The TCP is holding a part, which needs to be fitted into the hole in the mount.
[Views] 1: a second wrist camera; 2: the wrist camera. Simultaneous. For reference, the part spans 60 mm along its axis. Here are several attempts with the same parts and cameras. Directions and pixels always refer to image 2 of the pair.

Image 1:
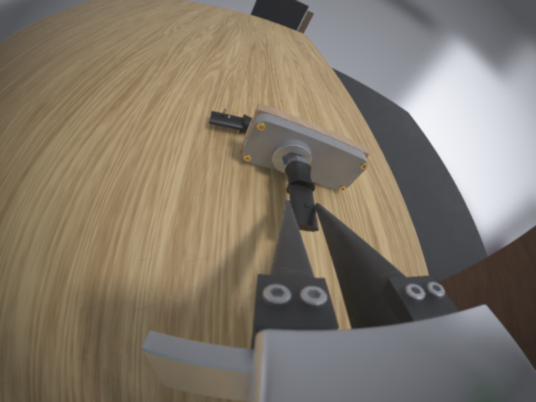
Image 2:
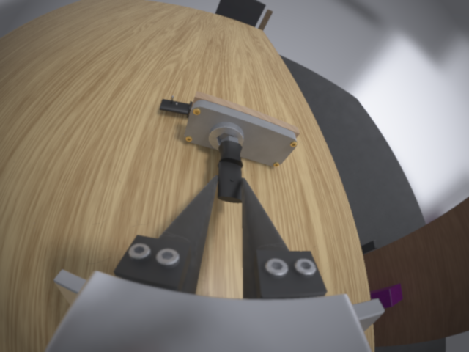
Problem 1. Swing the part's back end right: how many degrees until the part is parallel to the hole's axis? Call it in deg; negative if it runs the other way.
-3

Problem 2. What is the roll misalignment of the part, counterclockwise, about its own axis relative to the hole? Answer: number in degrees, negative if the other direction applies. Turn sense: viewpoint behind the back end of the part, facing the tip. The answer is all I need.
-2
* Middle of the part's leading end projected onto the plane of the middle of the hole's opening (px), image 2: (230,140)
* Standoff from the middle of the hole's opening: 1.8 mm

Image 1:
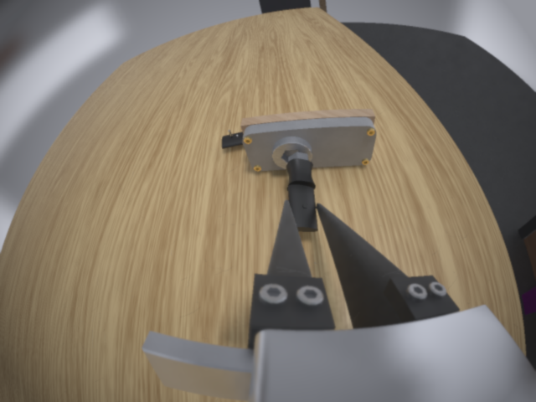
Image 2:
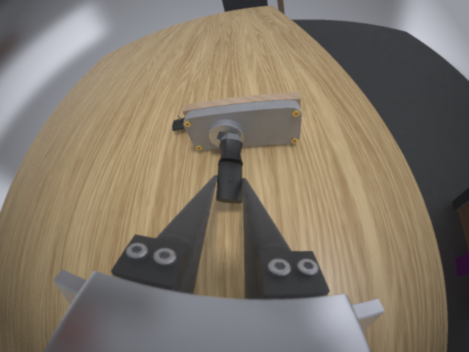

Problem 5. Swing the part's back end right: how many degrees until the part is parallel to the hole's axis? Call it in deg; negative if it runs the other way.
-3
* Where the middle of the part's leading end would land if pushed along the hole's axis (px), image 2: (231,136)
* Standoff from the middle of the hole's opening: 3.2 mm

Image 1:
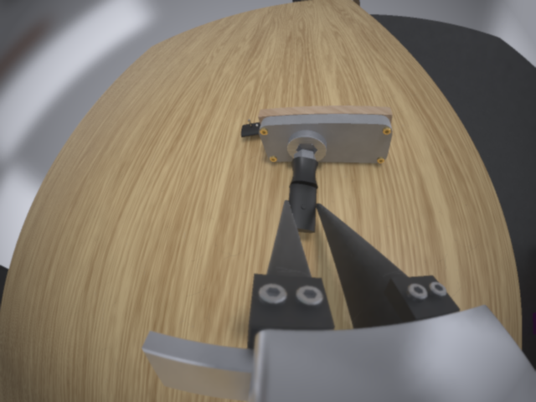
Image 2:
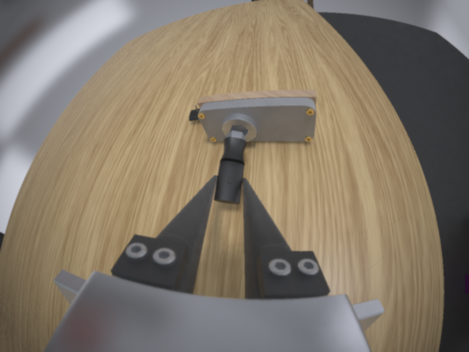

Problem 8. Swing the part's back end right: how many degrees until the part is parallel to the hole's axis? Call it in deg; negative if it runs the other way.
-4

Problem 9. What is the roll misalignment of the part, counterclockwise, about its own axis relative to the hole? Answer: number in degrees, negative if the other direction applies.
-22
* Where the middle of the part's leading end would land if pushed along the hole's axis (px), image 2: (237,128)
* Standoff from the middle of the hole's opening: 8.9 mm

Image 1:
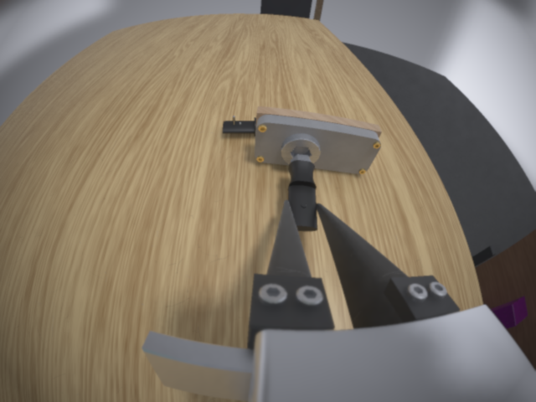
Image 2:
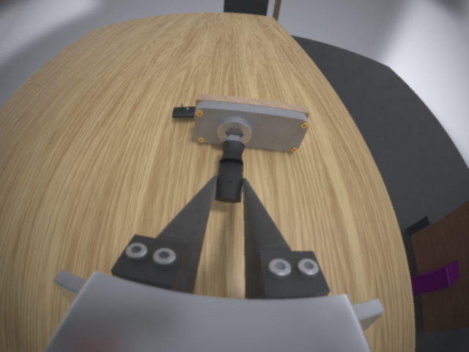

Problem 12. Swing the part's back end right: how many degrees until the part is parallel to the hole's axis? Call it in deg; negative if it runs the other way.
0

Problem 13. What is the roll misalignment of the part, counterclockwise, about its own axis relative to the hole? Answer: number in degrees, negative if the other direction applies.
0
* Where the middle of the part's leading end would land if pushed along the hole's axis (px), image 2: (234,134)
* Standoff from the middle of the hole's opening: 8.1 mm

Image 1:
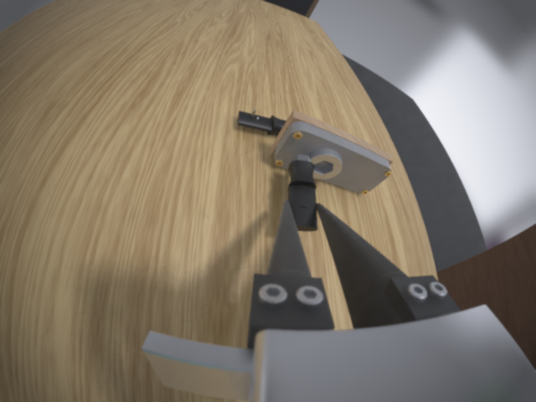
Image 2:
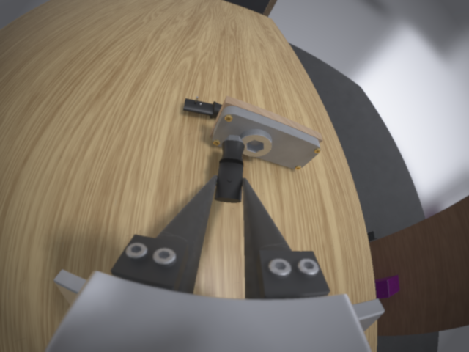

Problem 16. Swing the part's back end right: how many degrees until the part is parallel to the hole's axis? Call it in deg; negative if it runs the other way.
1

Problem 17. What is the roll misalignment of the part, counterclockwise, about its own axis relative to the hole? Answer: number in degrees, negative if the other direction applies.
17
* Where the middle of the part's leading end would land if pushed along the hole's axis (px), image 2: (233,140)
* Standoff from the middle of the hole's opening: 0.5 mm

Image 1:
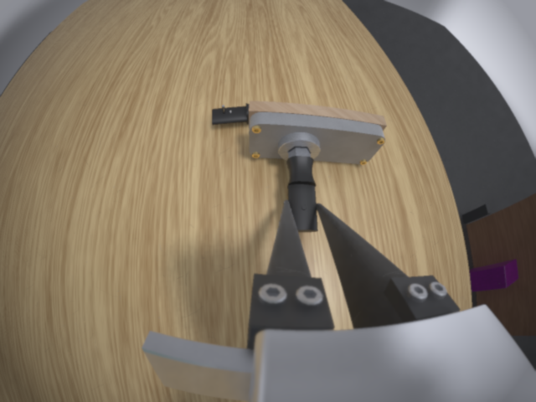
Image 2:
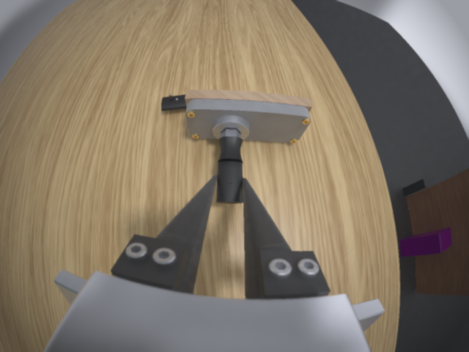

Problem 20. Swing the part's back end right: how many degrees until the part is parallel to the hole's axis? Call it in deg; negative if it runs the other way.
0

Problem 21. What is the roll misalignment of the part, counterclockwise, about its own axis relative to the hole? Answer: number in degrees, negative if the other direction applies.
0
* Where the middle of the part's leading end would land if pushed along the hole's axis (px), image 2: (230,133)
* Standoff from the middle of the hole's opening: 0.8 mm
